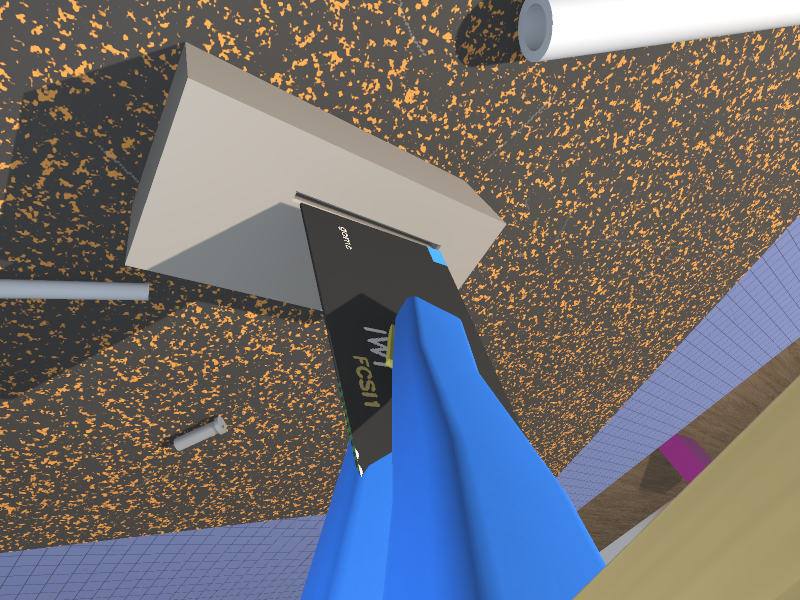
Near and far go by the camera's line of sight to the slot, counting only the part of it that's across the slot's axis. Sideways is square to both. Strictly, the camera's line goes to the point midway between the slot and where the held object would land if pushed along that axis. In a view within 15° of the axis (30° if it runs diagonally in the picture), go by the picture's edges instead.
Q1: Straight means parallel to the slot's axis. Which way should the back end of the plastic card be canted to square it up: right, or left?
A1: It should be canted right.
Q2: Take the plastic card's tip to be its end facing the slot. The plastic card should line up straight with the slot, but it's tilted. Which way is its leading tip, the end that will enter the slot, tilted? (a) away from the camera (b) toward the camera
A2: b
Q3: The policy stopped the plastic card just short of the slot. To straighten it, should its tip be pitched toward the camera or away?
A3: Its tip should be pitched away from the camera.
